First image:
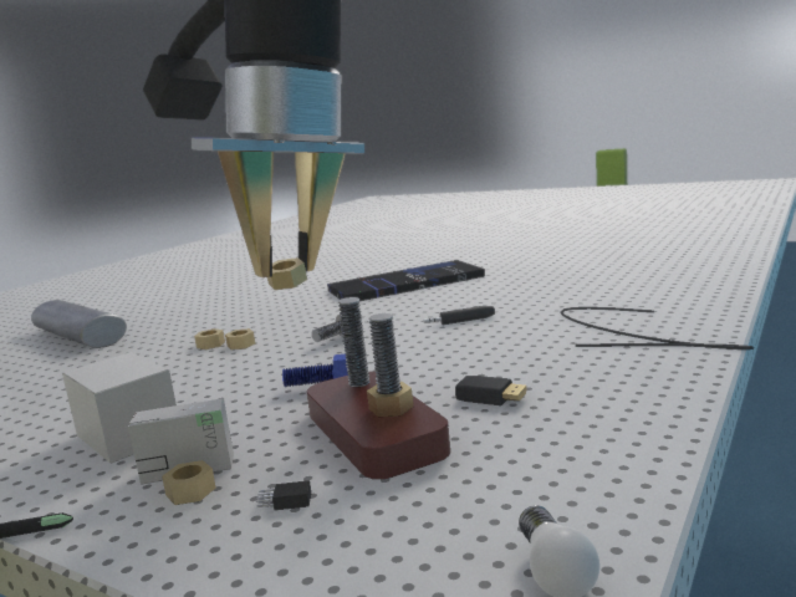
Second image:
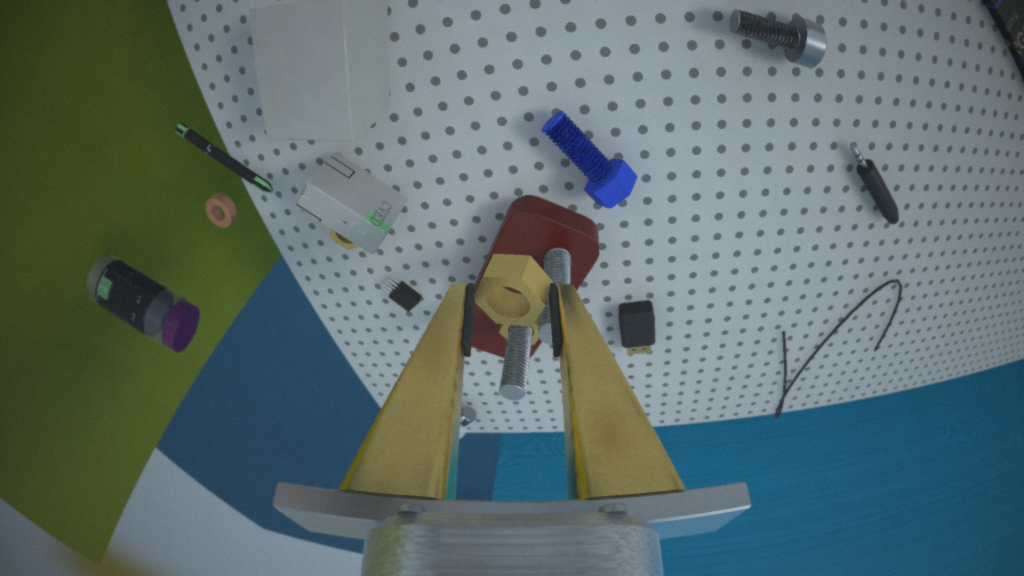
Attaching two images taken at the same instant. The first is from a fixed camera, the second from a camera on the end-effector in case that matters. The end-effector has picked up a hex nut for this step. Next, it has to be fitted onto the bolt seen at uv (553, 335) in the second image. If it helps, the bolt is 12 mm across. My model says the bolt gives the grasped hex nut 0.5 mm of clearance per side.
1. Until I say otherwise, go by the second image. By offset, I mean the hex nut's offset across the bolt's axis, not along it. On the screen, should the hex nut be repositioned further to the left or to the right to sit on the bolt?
It should be repositioned further to the right.
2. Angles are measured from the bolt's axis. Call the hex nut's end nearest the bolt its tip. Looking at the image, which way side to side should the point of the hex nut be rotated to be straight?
Left
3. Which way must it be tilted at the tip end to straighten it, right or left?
left
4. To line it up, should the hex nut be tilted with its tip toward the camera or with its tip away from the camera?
Tilt it 5° with its tip away from the camera.
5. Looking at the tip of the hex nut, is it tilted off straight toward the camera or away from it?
Toward
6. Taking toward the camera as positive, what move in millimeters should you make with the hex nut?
-34 mm
